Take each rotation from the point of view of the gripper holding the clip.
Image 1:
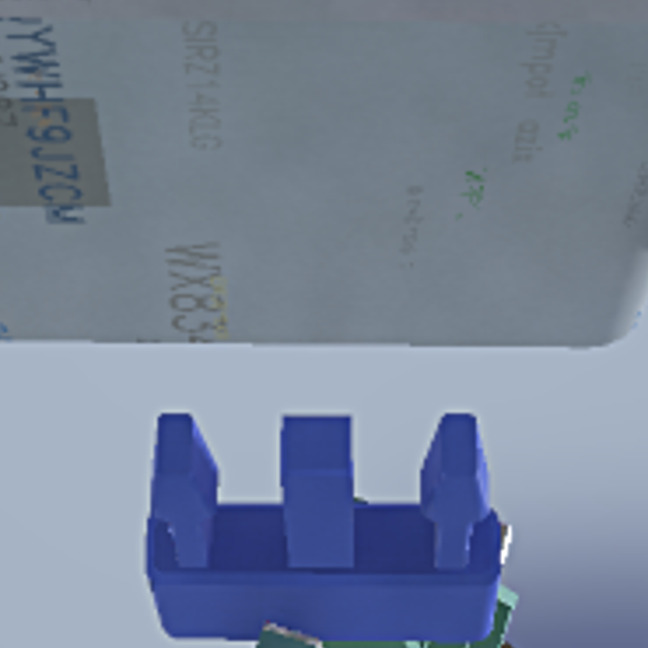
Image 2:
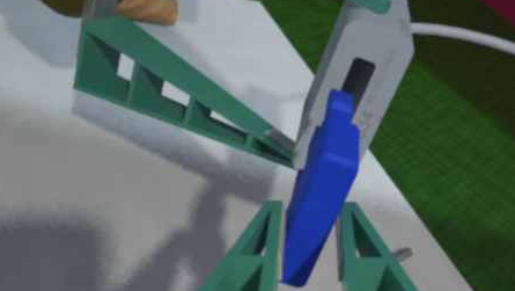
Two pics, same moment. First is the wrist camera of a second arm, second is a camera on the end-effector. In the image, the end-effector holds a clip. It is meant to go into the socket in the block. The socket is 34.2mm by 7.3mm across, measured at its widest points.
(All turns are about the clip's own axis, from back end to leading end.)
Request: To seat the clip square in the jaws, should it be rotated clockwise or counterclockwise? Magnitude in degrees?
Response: counterclockwise, 19 degrees

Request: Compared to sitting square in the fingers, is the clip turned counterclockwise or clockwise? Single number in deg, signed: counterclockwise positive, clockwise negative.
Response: -19
